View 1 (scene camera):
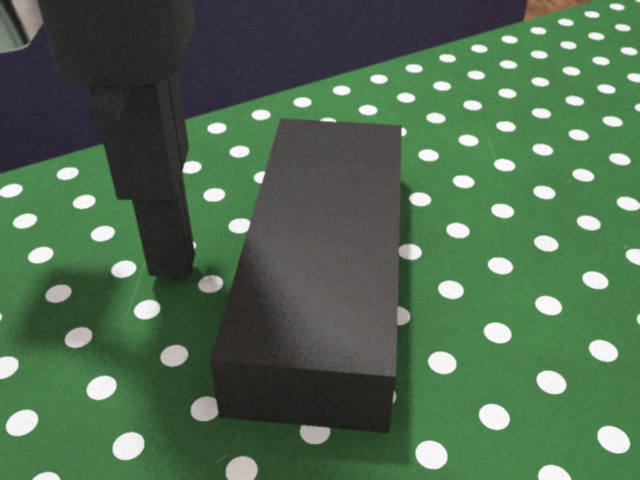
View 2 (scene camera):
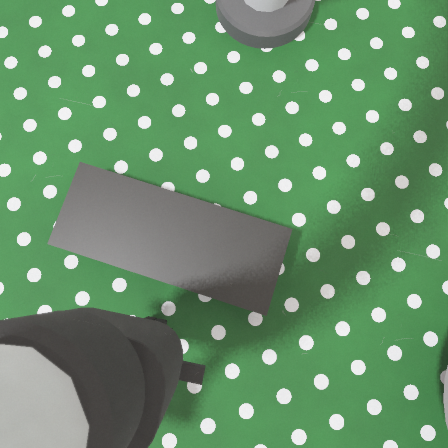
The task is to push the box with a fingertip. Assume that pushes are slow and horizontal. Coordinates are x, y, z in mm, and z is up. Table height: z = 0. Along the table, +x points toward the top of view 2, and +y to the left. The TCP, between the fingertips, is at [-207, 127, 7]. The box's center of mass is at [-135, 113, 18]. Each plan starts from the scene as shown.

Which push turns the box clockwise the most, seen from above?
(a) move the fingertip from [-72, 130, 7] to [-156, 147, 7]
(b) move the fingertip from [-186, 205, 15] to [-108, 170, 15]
(b)

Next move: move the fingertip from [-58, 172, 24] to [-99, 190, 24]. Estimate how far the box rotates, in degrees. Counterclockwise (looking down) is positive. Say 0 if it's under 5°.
15

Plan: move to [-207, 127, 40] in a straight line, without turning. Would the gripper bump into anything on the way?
No.

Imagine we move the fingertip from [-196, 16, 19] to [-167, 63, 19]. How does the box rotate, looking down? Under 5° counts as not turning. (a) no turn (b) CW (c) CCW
a

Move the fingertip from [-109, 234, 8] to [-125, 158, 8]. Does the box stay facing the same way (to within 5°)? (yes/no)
yes

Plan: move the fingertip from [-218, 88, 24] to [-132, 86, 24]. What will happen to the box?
It slides, and turns counterclockwise by about 25° (seen from above).
